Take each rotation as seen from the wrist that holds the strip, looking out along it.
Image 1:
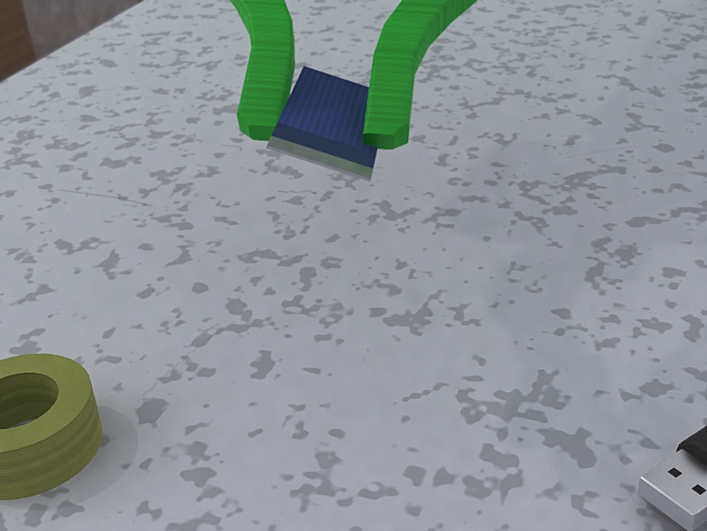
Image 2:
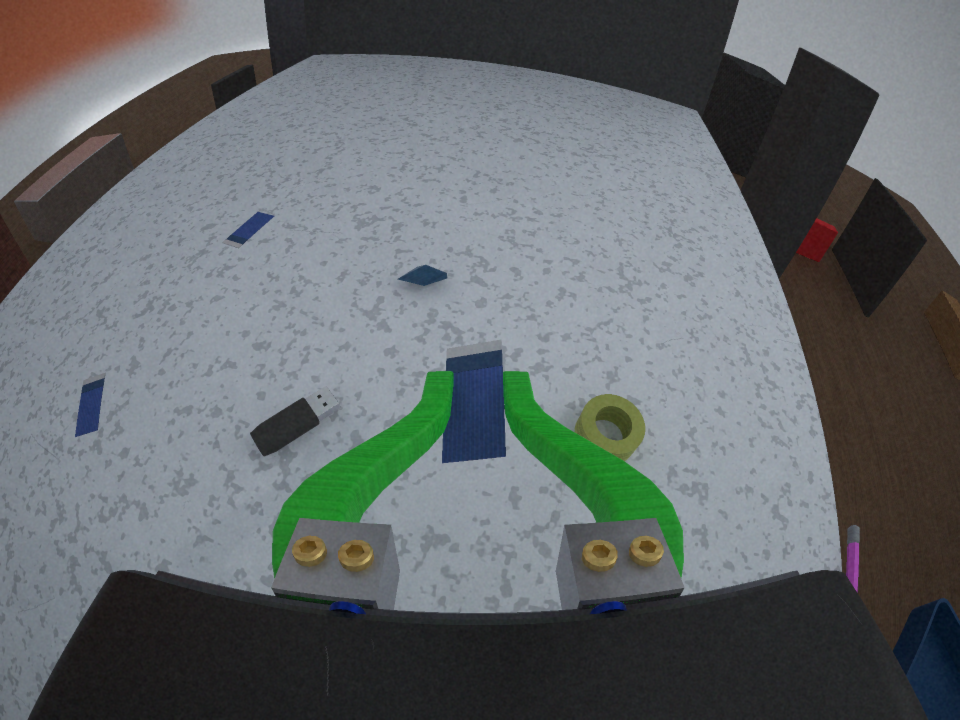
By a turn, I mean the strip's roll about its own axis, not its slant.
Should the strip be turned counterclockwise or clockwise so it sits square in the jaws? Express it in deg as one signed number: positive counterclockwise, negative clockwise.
-15
